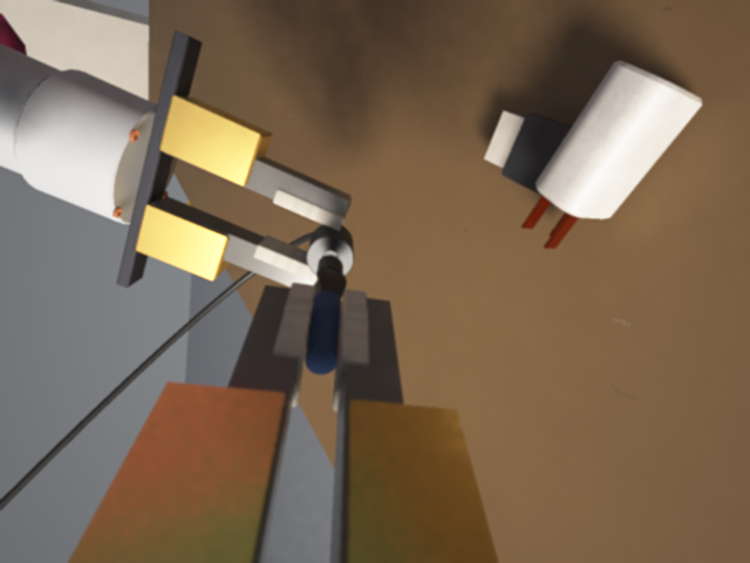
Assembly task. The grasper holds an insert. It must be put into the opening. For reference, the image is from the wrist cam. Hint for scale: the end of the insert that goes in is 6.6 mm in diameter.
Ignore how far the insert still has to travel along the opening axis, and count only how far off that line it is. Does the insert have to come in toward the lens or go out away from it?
out

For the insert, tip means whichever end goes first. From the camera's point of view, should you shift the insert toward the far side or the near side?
The far side

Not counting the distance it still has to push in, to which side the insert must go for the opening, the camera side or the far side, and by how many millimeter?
To the far side, 1 mm.
